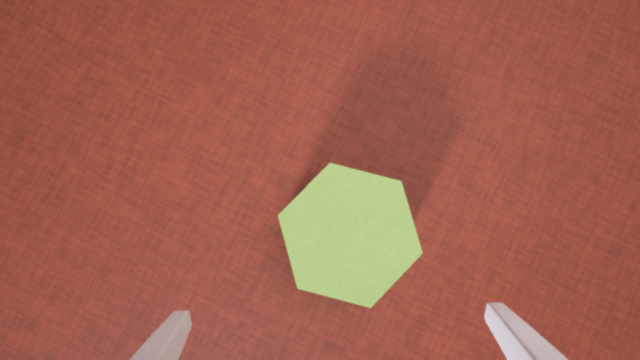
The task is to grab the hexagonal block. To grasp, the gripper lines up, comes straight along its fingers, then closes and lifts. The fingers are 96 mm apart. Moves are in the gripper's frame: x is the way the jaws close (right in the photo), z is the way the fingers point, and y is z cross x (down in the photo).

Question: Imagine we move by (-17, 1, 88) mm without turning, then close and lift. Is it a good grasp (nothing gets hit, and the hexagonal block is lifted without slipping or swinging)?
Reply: No

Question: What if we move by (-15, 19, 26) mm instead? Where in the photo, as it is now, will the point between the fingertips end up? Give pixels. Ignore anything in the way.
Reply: (299, 303)

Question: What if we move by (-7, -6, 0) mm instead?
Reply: (315, 300)
